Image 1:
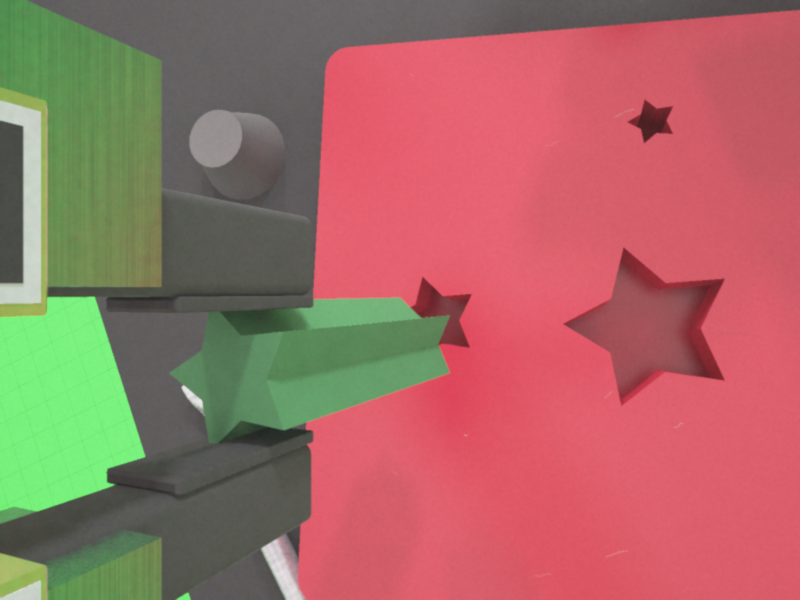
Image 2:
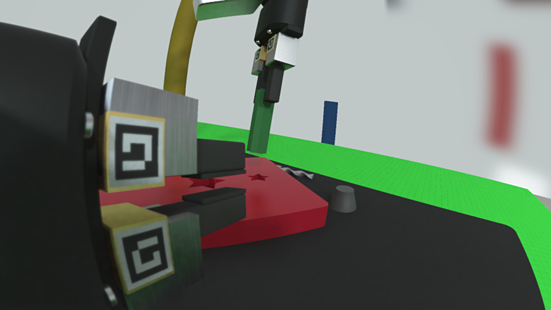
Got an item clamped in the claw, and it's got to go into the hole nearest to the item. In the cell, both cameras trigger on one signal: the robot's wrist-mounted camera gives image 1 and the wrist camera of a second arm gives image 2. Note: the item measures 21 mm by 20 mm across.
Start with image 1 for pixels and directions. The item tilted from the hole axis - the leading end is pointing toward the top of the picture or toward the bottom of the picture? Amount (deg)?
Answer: up, 5°
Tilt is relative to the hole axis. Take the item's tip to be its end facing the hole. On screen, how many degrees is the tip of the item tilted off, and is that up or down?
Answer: 5°, up
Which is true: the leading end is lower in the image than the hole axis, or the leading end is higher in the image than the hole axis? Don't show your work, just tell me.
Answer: lower
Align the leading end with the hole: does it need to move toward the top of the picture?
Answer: yes
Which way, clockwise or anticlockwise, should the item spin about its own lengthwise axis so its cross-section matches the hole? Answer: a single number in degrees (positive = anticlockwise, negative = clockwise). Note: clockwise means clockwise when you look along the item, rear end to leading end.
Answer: -1
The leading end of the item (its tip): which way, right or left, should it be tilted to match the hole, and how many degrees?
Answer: Left, 10°
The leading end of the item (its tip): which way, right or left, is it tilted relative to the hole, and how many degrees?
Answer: Right, 10°
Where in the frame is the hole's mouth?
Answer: (434, 319)
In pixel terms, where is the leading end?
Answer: (413, 342)
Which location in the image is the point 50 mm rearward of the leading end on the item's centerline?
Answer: (291, 365)
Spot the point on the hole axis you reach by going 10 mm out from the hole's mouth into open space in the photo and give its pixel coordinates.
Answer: (426, 317)
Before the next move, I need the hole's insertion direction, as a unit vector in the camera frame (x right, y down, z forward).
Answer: [0.25, 0.09, 0.96]
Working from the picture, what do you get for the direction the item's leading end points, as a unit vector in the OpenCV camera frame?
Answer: [0.41, 0.00, 0.91]
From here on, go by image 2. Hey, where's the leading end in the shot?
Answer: (256, 152)
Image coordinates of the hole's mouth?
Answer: (258, 177)
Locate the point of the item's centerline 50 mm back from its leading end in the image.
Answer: (264, 104)
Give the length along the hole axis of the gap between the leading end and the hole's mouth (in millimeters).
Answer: 25 mm
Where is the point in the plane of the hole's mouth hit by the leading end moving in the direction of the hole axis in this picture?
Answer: (255, 175)
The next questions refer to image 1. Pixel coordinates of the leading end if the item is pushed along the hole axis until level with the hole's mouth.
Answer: (435, 344)
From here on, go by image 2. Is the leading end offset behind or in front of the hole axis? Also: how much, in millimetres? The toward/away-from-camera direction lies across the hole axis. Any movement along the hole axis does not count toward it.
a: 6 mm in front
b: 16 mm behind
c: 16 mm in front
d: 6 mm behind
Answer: d
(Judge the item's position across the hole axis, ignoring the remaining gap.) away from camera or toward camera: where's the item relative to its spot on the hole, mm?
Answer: away from camera, 6 mm
